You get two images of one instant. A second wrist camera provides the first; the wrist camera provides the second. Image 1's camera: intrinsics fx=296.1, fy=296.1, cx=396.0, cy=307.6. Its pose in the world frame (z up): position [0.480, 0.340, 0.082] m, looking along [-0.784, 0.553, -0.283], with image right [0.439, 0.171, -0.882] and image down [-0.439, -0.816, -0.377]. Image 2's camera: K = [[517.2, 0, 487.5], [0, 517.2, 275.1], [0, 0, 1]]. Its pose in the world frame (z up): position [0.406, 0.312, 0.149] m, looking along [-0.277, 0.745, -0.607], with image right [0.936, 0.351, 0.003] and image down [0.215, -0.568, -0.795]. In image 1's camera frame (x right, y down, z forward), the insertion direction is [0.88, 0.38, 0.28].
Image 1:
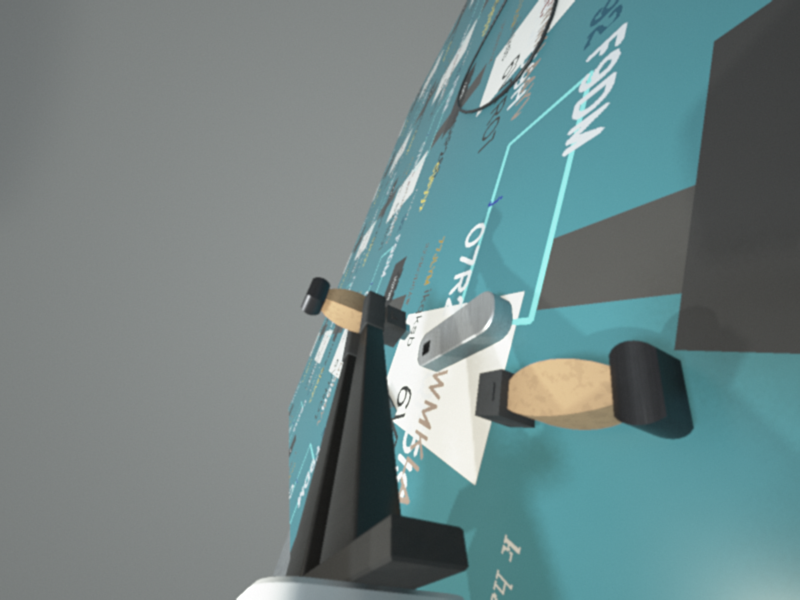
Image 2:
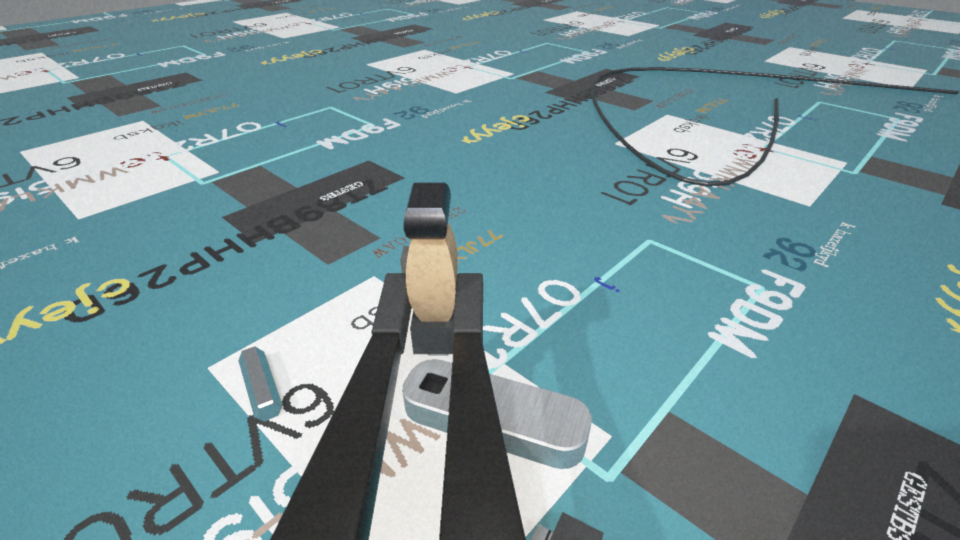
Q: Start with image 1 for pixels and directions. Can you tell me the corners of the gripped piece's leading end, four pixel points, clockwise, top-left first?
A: (410, 324), (410, 333), (404, 341), (404, 332)

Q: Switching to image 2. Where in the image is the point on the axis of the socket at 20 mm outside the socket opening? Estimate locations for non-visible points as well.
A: (429, 341)

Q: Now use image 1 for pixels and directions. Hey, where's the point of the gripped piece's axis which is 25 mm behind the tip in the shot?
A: (366, 316)

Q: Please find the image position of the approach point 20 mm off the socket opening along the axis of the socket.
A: (394, 335)

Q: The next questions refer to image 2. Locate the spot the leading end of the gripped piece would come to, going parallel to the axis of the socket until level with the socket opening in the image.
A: (441, 375)

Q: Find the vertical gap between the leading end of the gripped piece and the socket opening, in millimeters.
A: 13.4

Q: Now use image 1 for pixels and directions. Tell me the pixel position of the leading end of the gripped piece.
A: (407, 332)

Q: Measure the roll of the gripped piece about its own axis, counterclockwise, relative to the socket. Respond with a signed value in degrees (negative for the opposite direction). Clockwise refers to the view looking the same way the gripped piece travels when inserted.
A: +21

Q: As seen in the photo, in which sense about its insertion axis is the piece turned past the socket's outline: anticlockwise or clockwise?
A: anticlockwise

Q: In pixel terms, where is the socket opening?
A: (426, 348)

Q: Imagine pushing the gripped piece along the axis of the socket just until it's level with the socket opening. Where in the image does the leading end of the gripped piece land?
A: (427, 341)

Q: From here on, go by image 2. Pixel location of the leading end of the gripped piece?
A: (439, 348)

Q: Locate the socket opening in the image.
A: (433, 382)

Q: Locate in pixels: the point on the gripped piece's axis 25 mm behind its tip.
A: (434, 290)

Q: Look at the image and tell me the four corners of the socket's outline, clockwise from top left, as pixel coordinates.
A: (428, 371), (448, 377), (439, 394), (418, 388)

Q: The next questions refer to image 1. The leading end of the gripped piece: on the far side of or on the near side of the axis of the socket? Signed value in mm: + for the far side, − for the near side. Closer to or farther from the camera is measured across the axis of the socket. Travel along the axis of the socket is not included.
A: +1.1

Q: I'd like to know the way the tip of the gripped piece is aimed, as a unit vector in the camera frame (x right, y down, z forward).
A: [0.88, 0.38, 0.28]

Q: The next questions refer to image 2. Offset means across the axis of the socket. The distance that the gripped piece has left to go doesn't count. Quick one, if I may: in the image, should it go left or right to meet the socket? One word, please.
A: left

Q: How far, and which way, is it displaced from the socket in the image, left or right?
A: 2.8 mm right
